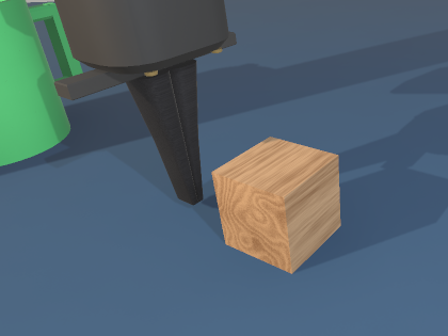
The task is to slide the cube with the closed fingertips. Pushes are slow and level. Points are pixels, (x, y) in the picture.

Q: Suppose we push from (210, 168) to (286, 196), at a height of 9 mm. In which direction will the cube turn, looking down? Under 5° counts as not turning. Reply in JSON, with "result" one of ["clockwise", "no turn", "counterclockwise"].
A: {"result": "clockwise"}
